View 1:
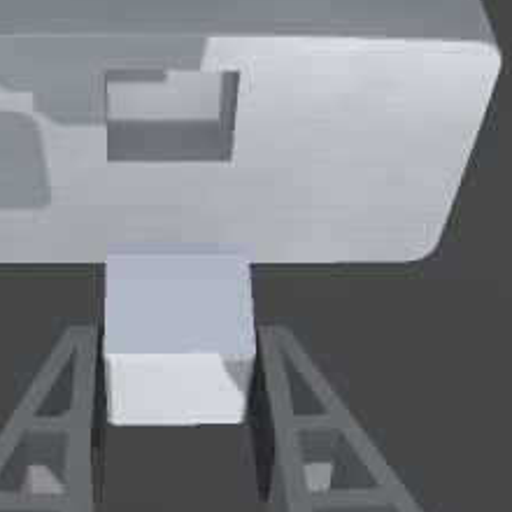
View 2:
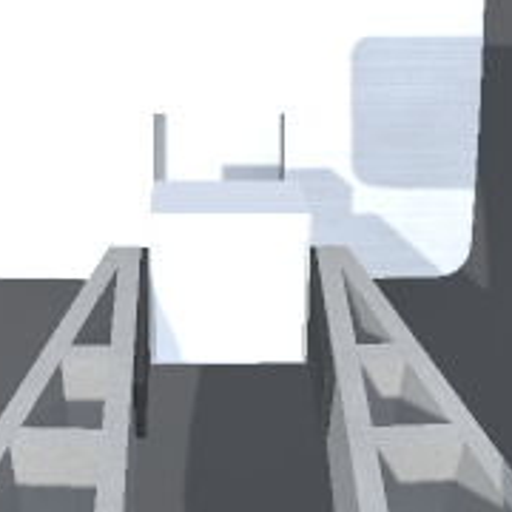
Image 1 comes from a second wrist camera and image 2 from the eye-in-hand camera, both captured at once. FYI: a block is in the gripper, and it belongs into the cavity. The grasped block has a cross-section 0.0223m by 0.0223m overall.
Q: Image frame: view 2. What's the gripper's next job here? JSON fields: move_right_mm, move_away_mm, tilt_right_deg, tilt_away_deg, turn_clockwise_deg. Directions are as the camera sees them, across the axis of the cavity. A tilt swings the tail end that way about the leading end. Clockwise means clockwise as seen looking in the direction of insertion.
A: {"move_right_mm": 0.1, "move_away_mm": -0.4, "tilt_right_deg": 0, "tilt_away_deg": 0, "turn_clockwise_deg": 0}

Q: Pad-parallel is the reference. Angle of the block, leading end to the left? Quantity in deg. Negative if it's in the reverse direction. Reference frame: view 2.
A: 0
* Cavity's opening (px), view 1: [170, 118]
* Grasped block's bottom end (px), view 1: [175, 289]
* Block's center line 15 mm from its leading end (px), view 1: [177, 366]
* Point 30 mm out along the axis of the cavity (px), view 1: [174, 240]
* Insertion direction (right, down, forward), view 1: [0.00, -0.76, 0.65]
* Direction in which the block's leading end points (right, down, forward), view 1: [0.00, -0.76, 0.65]
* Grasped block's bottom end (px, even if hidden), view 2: [225, 247]
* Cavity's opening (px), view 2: [218, 177]
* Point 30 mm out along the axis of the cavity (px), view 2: [223, 224]
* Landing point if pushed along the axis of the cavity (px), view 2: [218, 179]
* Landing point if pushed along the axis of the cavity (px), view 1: [171, 116]
